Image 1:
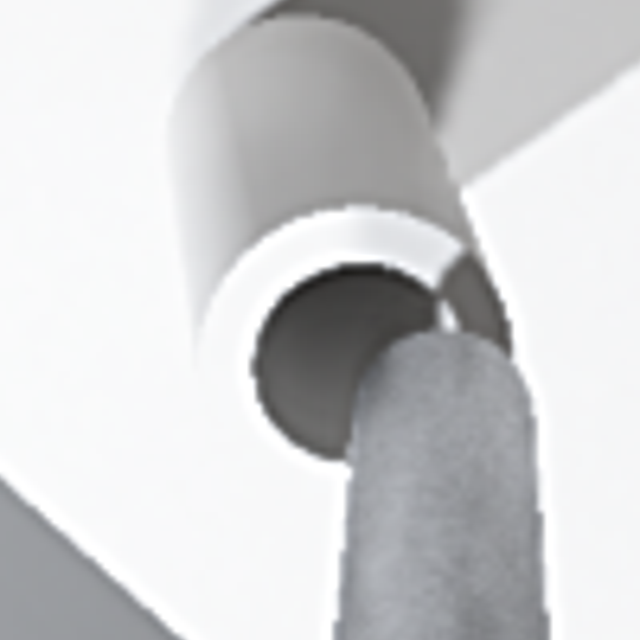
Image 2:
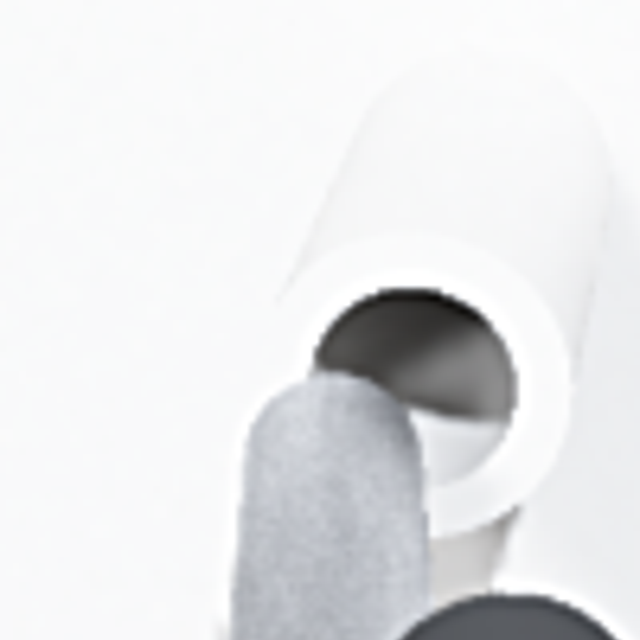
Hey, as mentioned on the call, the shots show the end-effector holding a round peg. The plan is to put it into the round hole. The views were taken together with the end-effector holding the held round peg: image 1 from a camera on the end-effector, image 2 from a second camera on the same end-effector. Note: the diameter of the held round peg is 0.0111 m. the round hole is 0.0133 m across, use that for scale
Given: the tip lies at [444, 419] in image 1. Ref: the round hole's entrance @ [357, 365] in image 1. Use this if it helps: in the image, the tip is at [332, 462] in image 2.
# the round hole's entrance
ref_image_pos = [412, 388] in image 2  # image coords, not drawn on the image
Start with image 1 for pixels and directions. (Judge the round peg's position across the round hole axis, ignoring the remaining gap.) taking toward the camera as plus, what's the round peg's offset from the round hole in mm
-2.1 mm
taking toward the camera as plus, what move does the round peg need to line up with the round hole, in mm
+2.1 mm
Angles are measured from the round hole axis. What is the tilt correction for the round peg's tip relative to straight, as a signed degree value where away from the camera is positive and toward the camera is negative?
-5.0°
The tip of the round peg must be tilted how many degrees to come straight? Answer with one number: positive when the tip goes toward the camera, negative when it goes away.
+5.0°
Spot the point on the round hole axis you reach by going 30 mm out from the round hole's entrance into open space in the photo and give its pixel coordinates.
[410, 556]
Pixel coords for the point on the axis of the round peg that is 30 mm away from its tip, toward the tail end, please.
[442, 596]
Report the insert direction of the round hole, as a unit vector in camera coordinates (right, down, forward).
[-0.12, -0.52, 0.85]
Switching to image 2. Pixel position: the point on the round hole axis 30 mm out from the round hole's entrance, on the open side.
[353, 573]
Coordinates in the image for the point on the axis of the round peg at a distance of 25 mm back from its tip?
[332, 610]
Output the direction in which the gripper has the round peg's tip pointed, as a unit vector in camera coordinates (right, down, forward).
[0.00, -0.47, 0.88]
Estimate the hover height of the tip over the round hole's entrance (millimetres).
7.4 mm
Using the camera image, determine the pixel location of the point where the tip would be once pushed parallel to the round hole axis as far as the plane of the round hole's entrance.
[347, 420]
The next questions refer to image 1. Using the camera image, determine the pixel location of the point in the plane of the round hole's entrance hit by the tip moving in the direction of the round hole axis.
[430, 376]
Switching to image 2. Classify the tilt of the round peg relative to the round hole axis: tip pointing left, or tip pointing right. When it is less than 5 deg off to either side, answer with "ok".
Left
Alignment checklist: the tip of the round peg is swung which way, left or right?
left
